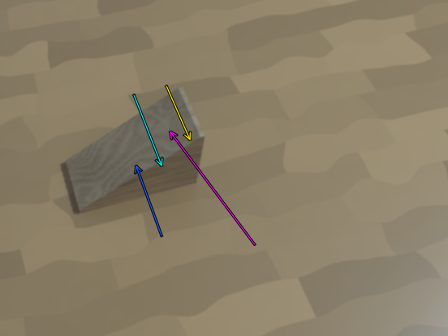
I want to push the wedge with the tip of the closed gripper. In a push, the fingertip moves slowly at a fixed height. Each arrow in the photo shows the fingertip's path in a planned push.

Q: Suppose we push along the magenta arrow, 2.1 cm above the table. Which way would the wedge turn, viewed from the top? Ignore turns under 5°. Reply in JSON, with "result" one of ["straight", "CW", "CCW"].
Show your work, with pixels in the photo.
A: The push goes from (254, 244) to (170, 131).
In the photo, it goes mostly up.
The center of mass is at (147, 153). Projected to the push's height, it's at (147, 144).
The push's line passes right of the center of mass.
Pushing up, right of the center of mass, turns it counterclockwise.
Answer: {"result": "CCW"}
